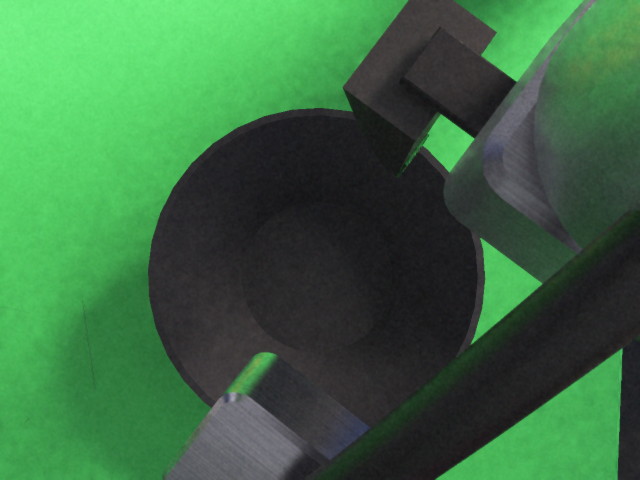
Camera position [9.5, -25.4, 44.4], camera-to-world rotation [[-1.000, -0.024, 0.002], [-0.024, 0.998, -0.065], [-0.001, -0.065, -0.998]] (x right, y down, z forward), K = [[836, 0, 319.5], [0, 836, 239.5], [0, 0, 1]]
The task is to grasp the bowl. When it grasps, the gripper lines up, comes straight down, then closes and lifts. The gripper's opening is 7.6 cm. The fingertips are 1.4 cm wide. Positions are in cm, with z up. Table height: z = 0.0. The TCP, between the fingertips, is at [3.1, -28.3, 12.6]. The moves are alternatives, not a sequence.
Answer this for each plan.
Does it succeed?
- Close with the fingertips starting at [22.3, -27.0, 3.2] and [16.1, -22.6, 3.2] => No
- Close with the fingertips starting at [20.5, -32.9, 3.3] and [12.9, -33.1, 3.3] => No
